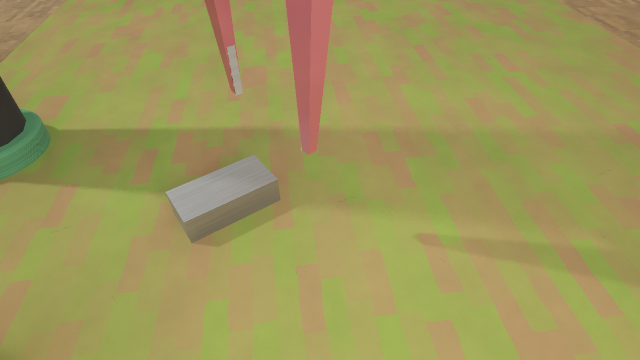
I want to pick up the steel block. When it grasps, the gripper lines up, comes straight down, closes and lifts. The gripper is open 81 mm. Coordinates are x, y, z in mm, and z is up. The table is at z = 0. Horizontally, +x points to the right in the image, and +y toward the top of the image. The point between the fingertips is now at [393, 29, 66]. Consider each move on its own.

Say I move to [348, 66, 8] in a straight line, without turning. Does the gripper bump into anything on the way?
Yes

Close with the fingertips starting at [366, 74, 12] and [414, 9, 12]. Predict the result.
The fingers miss it, and close on air.

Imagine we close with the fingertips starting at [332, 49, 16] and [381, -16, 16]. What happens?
It's held firmly, and lifts cleanly.

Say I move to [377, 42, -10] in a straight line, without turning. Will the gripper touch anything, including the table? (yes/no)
yes

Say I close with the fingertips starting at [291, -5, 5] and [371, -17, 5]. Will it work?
No.

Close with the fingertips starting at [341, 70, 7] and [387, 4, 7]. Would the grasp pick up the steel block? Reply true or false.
true

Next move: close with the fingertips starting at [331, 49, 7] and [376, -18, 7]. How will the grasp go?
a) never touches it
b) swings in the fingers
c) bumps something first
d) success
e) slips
d

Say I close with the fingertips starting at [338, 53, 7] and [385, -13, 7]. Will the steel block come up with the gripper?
Yes.

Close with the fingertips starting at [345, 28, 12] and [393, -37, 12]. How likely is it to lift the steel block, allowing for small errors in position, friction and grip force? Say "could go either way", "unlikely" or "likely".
could go either way

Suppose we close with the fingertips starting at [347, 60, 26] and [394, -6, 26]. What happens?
The fingers miss it, and close on air.

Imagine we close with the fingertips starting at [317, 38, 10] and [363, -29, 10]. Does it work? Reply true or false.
true

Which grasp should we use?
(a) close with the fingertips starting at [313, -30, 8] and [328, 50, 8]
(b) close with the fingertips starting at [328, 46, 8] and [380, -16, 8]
(b)
